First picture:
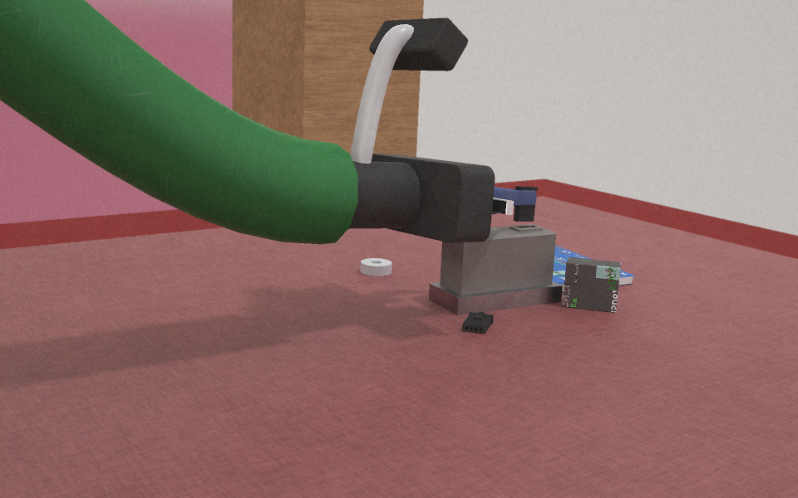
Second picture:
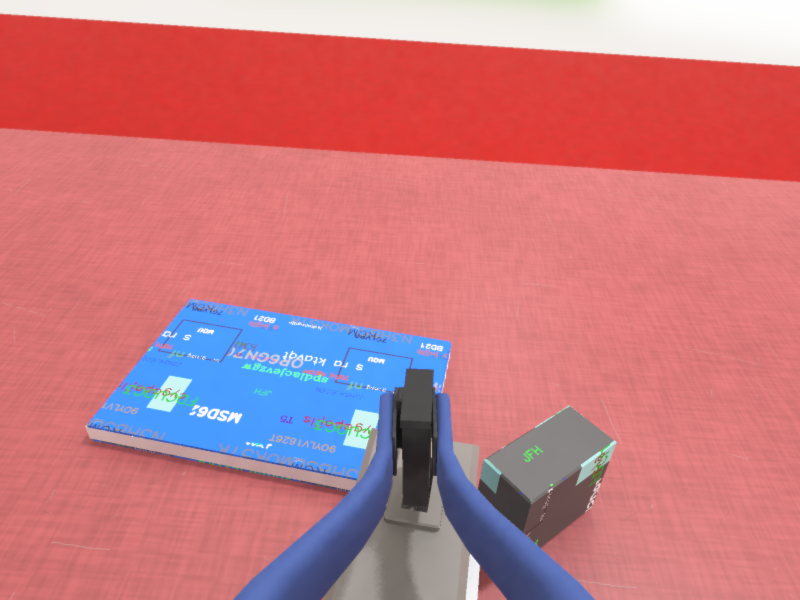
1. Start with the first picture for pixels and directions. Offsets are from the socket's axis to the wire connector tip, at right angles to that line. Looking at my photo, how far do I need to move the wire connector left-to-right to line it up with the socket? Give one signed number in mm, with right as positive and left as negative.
+2.3 mm

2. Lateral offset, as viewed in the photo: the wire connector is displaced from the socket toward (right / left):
Left

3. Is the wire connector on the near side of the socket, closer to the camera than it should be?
Yes

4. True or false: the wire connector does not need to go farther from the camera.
False

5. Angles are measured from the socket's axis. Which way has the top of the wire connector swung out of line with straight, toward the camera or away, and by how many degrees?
Away from the camera, 6°

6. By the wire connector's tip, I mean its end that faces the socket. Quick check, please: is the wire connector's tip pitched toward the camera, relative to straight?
Yes

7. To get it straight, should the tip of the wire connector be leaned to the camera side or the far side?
Lean it 6° to the far side.
